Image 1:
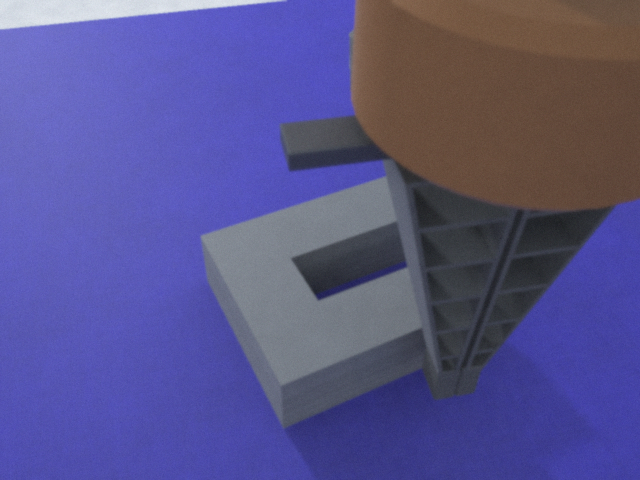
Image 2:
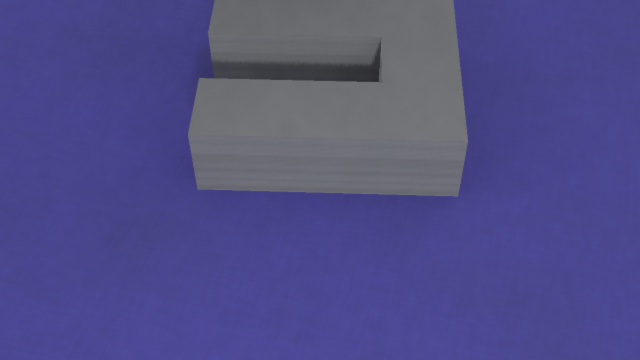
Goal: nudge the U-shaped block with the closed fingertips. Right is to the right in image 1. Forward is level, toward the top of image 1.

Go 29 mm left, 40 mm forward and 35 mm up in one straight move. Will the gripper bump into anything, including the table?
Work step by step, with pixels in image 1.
Path of the gripper's tip: [447, 380] to [371, 240]
Height above the table: 13 mm to 48 mm
After 9 mm, a finger hits the U-shaped block at [413, 330].
Answer: Yes
